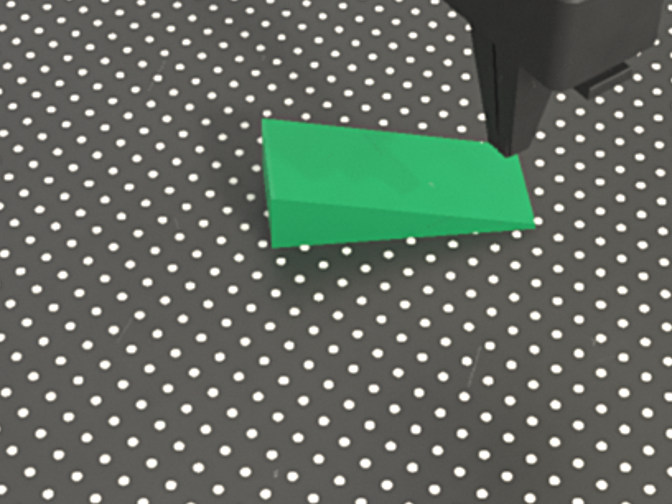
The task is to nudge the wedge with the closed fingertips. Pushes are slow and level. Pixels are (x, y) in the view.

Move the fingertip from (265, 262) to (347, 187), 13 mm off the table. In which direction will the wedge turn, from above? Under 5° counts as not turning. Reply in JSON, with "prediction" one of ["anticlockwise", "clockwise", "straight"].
{"prediction": "clockwise"}
